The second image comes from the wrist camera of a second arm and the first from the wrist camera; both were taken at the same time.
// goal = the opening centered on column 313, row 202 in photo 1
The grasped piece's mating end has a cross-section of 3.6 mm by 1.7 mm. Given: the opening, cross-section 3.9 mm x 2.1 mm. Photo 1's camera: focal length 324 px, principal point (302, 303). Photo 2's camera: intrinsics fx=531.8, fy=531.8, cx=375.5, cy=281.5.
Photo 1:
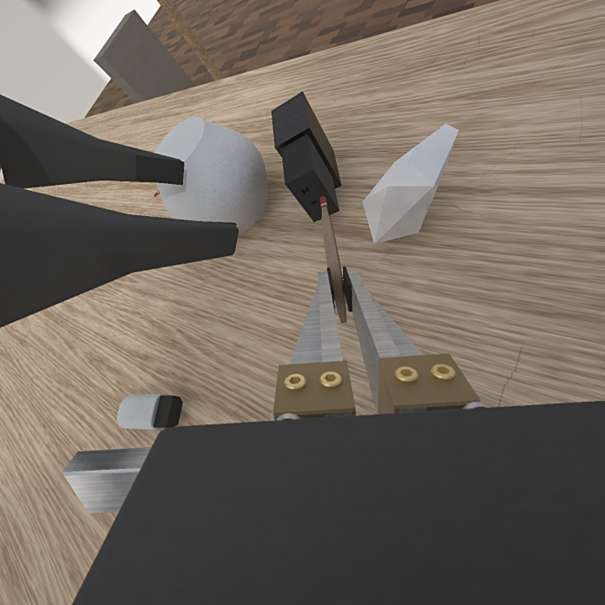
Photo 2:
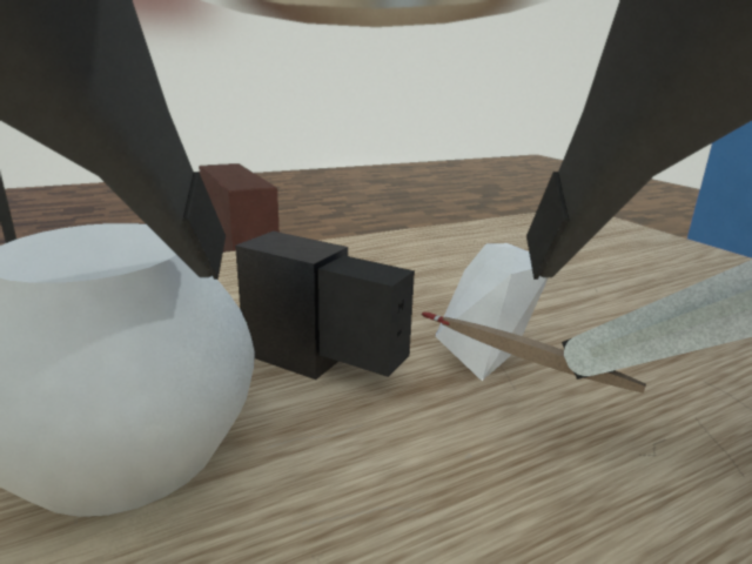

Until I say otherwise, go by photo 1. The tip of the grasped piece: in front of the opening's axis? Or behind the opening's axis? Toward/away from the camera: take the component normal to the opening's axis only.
In front
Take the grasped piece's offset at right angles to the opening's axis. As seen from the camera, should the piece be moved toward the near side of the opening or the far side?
far
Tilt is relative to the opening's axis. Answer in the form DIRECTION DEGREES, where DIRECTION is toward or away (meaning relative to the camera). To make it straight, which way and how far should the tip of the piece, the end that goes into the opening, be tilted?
away 4
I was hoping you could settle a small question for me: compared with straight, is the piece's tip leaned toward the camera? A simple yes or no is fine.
Yes
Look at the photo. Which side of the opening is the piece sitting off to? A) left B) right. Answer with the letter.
B
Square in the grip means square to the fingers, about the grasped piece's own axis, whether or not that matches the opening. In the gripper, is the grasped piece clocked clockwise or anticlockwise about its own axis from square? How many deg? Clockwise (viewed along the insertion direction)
Unclear from this view: somewhere between 13° clockwise and 27° anticlockwise. I'd look again from closer, or from another side.
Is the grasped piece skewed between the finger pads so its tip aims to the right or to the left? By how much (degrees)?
Left, 3°
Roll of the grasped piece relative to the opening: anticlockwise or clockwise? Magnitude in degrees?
Unclear from this view: somewhere between 16° clockwise and 24° anticlockwise. A closer look or another angle would help.
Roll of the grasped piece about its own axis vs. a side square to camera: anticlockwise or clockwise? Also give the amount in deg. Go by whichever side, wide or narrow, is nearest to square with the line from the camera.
Hard to tell from this view: probably between 8° clockwise and 45° anticlockwise. A closer look or another angle would help.
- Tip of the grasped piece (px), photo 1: (322, 196)
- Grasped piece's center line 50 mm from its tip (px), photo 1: (335, 271)
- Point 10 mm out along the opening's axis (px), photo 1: (316, 214)
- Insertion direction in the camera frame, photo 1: [-0.10, -0.87, 0.48]
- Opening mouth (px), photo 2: (399, 332)
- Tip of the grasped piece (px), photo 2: (422, 313)
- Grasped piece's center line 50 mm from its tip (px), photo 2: (555, 358)
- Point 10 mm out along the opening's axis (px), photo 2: (423, 339)
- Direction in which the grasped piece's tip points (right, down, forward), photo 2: [-0.85, -0.28, 0.44]
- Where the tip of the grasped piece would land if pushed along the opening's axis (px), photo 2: (409, 310)
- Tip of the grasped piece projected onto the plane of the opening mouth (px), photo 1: (321, 190)
